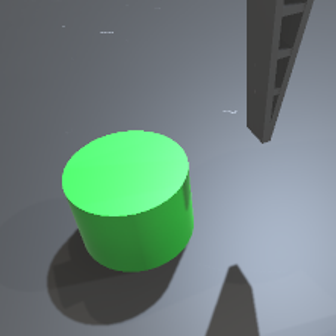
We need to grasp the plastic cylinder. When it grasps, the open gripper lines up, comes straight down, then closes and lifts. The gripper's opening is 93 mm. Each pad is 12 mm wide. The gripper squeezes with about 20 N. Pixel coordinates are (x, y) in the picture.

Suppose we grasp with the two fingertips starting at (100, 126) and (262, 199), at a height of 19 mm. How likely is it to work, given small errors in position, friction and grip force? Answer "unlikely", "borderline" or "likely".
unlikely
